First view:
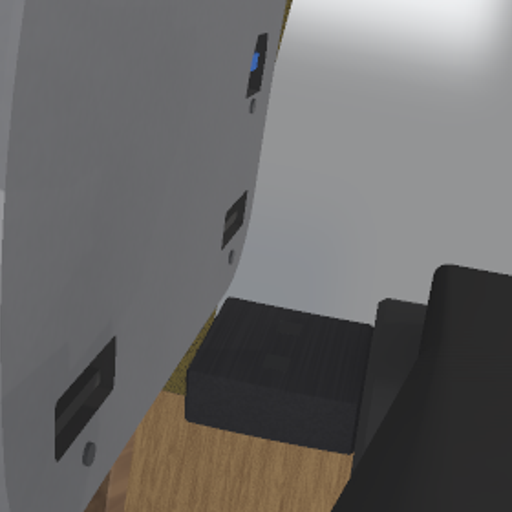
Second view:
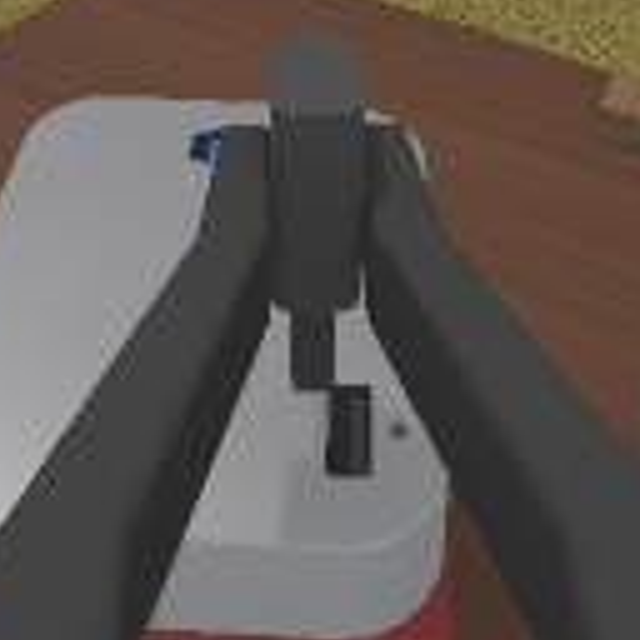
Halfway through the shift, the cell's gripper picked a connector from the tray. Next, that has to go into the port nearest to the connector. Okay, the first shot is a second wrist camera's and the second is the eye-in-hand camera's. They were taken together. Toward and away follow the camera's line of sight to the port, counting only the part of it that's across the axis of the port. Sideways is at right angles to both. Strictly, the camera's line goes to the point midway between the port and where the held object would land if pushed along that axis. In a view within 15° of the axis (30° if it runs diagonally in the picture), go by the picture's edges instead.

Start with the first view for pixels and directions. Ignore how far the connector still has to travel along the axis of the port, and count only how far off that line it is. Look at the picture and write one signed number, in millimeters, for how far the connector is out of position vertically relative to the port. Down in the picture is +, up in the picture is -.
-5 mm
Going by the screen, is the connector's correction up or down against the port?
The correction is down on the screen.
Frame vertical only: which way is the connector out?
Toward the top
